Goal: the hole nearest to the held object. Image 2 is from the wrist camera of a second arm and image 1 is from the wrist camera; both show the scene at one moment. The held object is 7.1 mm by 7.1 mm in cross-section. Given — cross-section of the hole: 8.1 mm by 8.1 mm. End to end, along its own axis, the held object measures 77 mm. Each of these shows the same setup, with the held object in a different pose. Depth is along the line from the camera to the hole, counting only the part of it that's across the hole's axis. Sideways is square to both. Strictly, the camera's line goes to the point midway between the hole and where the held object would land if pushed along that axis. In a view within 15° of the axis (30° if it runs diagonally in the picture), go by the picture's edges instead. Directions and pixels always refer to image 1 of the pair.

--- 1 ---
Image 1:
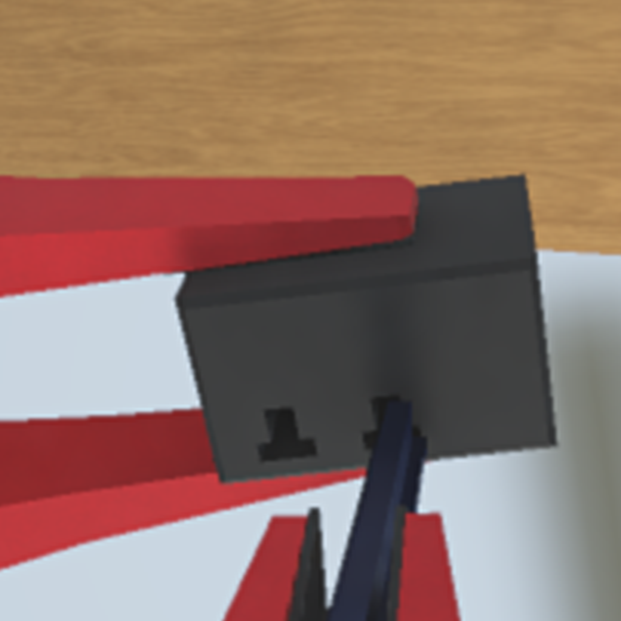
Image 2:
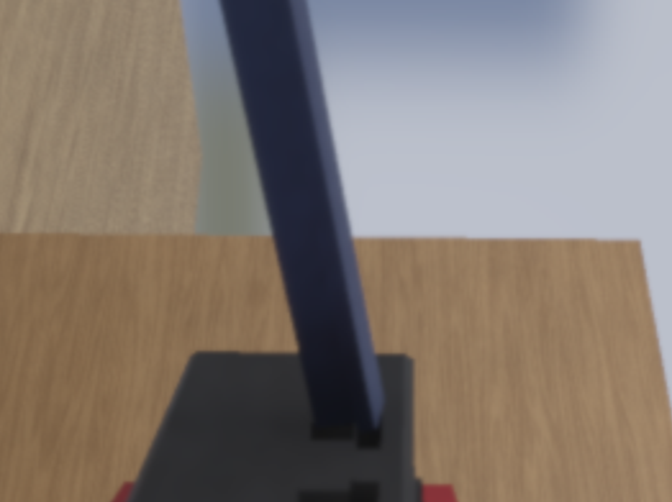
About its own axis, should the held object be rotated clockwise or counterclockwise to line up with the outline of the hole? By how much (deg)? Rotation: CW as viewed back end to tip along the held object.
Counterclockwise, 6°
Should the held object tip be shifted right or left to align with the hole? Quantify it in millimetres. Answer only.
Left, 1.6 mm
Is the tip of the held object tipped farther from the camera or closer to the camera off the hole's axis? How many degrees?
Farther, 10°
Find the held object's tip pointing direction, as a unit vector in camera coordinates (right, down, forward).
[-0.01, -0.32, 0.95]

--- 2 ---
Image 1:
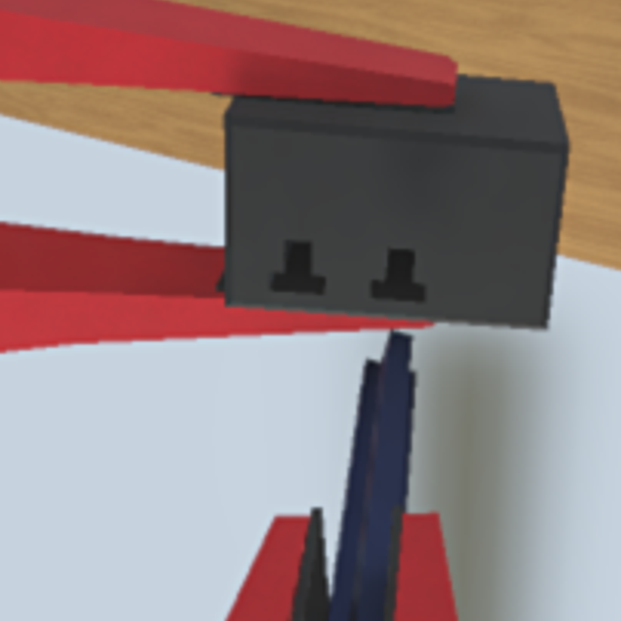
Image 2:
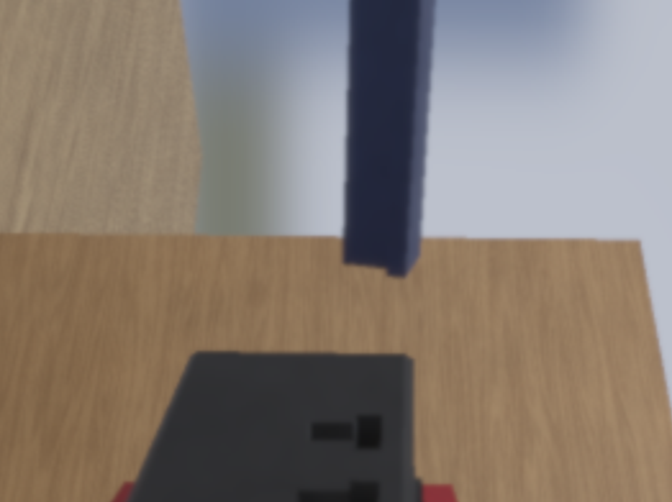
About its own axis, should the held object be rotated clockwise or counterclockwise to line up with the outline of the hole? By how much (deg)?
Counterclockwise, 12°
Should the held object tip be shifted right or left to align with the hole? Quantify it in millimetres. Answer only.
Left, 0.4 mm
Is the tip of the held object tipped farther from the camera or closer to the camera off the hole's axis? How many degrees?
Closer, 2°
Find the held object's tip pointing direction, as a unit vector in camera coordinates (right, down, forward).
[-0.03, -0.51, 0.86]

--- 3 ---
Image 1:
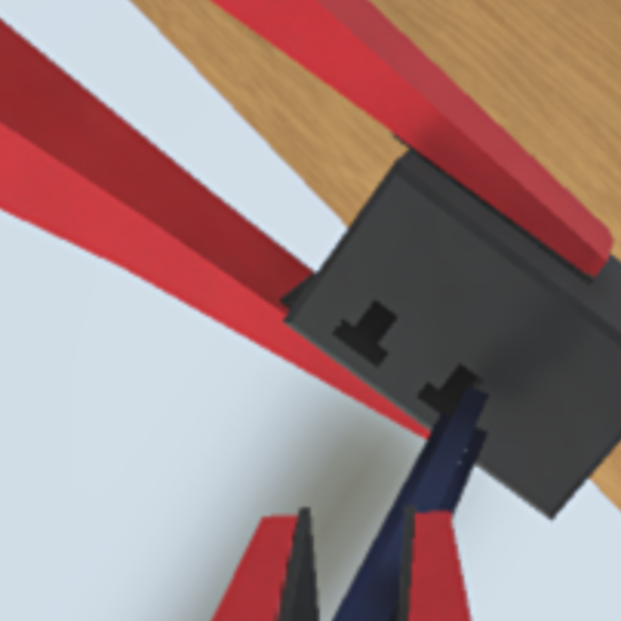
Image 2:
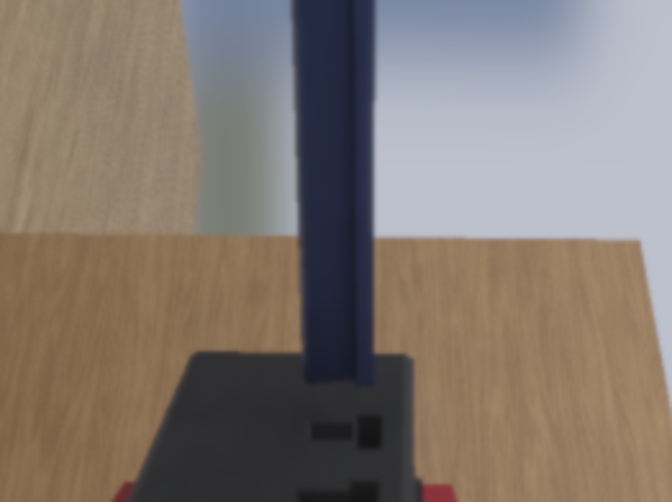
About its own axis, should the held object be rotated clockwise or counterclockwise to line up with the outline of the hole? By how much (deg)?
Clockwise, 14°
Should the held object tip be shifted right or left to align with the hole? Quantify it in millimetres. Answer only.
Left, 2.9 mm
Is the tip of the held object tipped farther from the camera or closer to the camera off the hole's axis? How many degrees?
0°
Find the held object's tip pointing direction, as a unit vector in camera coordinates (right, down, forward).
[0.13, -0.36, 0.93]

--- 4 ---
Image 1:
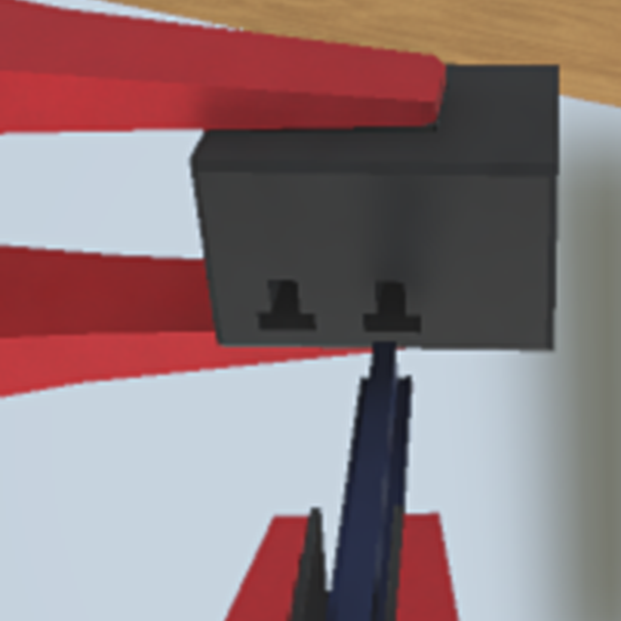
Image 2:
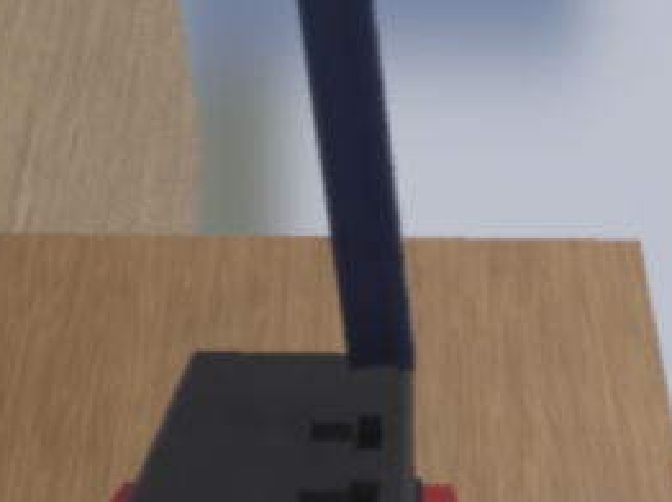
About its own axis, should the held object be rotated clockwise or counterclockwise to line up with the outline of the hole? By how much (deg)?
0°
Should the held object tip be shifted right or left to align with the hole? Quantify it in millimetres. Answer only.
Left, 0.8 mm
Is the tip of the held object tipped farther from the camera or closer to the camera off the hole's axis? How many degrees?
Farther, 8°
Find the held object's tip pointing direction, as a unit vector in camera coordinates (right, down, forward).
[-0.04, -0.48, 0.88]

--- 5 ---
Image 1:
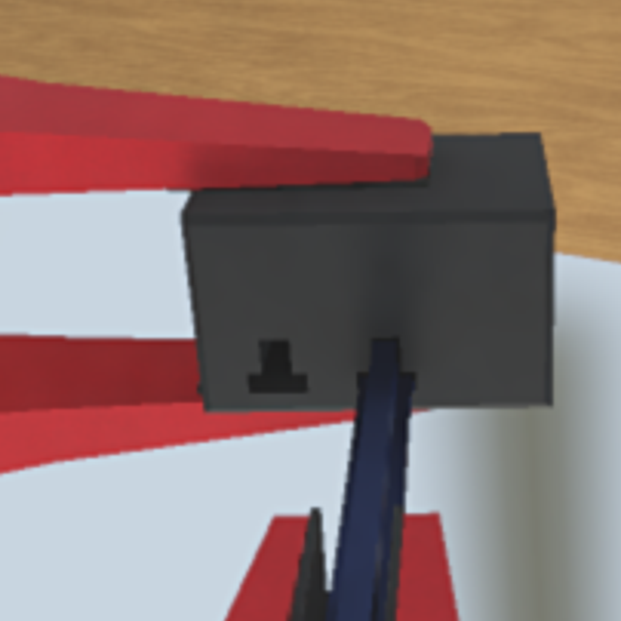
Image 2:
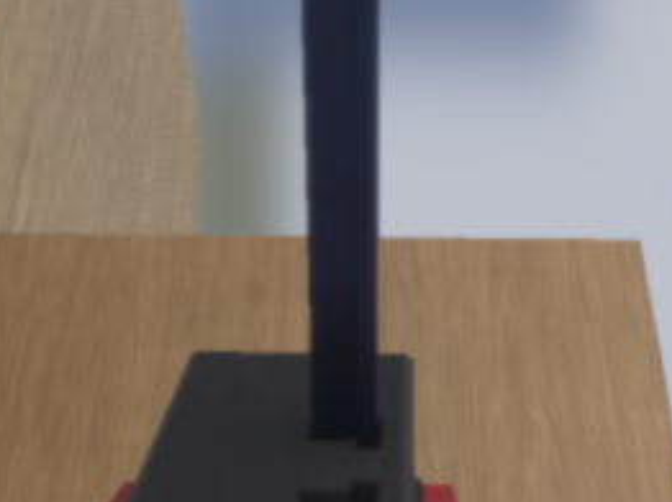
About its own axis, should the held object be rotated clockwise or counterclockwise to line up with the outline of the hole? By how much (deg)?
0°
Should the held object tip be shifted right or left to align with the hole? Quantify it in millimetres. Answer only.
0.0 mm
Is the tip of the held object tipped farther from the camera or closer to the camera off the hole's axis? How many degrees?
0°
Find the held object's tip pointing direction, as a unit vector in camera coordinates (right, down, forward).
[-0.04, -0.48, 0.88]
